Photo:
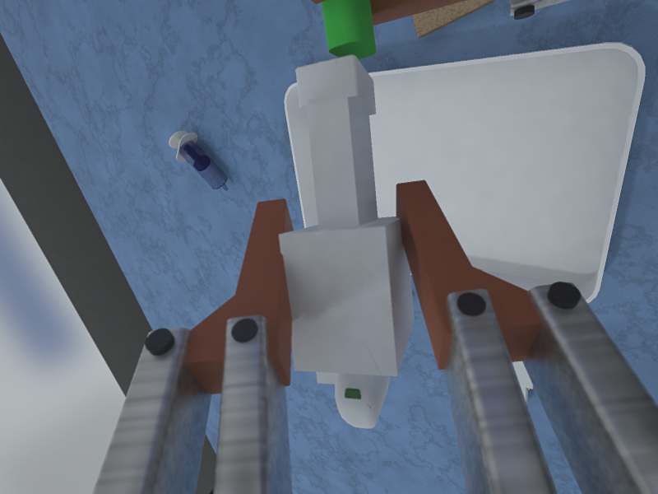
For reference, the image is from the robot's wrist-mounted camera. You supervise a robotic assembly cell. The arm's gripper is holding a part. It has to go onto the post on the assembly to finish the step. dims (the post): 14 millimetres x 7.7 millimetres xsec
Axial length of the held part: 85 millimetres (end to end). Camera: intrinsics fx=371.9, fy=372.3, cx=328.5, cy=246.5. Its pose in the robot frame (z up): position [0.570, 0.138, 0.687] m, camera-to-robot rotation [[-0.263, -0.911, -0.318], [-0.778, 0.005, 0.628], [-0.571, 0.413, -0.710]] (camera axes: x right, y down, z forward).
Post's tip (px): [353, 51]
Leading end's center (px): [337, 74]
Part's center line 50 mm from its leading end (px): [356, 281]
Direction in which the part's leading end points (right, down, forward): [-0.10, -0.99, -0.11]
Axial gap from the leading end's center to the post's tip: 3.4 mm
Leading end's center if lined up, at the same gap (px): [355, 67]
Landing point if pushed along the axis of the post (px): [335, 59]
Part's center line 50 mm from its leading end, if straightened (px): [367, 275]
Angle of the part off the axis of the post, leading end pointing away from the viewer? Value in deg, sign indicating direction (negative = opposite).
+5
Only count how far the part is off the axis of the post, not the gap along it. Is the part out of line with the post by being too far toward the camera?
No
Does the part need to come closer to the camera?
Yes.
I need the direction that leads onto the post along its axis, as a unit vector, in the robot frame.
[0.99, 0.00, -0.17]
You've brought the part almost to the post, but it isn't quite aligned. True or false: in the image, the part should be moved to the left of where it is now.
False
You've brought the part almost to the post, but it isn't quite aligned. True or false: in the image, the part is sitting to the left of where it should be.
True
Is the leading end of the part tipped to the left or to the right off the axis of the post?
Right
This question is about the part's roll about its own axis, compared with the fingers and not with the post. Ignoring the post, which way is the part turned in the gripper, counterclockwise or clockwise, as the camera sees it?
It's turned counterclockwise in the gripper.
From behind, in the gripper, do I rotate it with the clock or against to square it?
with
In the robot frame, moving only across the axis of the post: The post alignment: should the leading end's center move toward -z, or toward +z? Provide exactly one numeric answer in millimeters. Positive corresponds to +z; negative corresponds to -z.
-0.1
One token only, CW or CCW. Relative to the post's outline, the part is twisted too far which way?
CW
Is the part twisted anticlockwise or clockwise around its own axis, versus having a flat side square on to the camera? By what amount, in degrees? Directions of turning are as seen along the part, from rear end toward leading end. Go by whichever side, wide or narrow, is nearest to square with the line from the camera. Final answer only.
Anticlockwise, 15°
